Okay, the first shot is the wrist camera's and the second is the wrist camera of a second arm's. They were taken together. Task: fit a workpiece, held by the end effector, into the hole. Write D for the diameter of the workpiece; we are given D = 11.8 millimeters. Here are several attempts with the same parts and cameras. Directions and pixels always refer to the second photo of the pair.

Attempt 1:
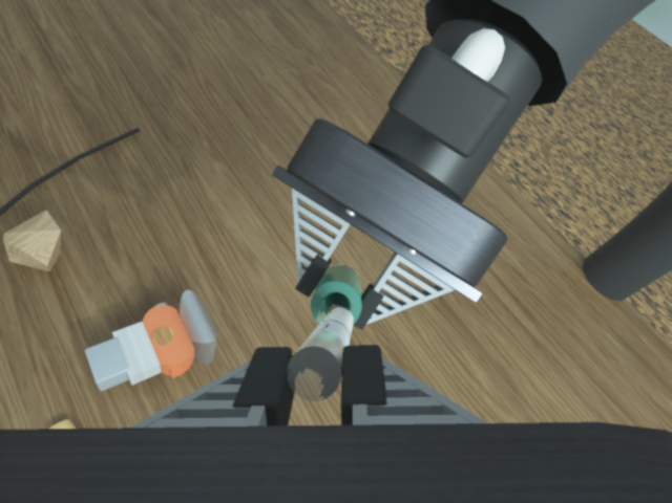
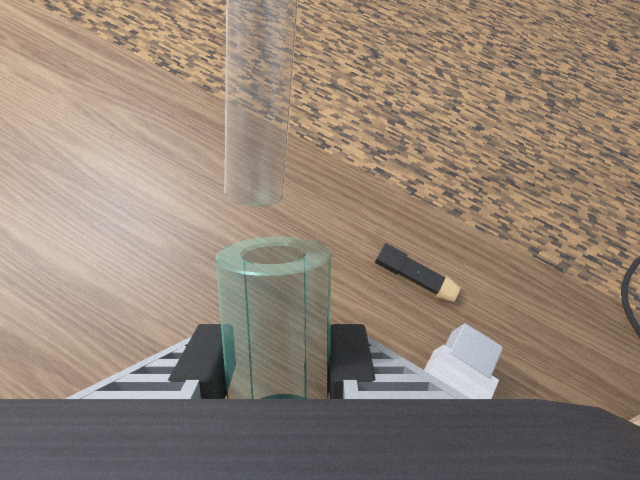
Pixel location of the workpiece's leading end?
(254, 197)
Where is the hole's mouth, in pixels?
(274, 252)
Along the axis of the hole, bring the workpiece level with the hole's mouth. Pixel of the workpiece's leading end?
(256, 249)
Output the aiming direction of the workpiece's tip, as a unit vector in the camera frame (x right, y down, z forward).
[-0.11, 0.90, 0.42]

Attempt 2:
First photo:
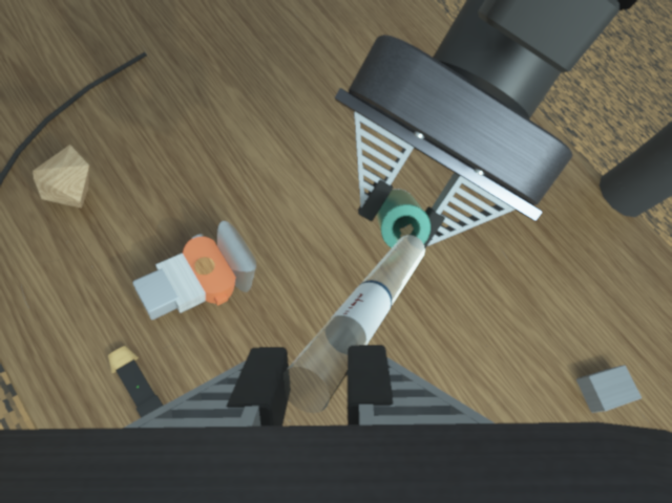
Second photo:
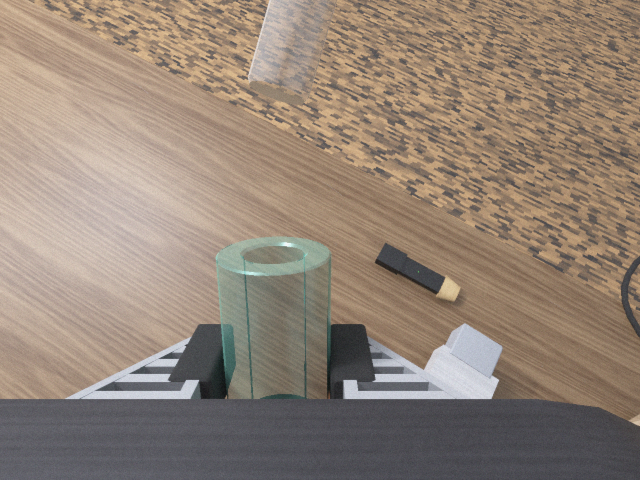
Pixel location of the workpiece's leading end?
(277, 93)
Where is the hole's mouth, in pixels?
(274, 252)
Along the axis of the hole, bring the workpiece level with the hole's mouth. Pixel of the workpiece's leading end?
(281, 250)
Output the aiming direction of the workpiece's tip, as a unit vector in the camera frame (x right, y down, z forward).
[-0.29, 0.96, 0.06]

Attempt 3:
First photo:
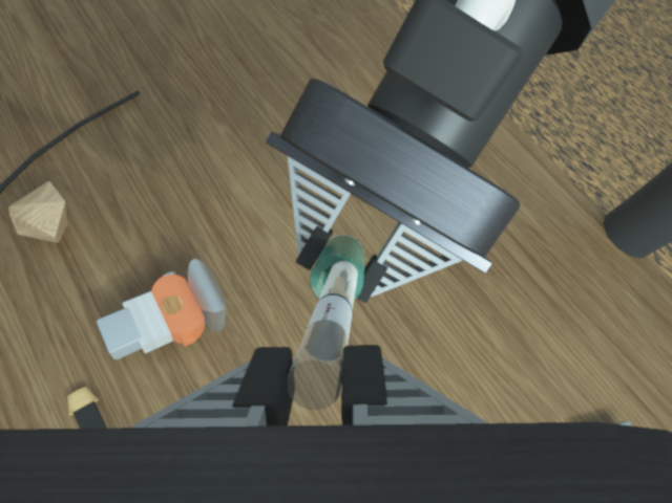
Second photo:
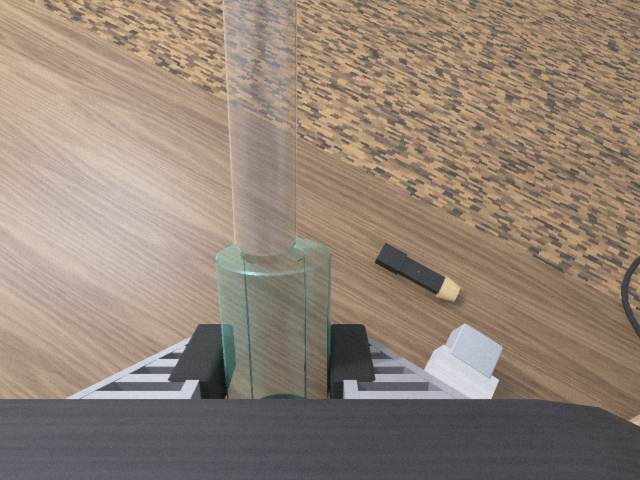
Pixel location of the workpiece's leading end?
(265, 245)
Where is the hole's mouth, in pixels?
(274, 252)
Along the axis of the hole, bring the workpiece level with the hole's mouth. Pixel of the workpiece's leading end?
(266, 261)
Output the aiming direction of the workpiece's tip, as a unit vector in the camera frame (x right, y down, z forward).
[-0.02, 0.95, 0.32]
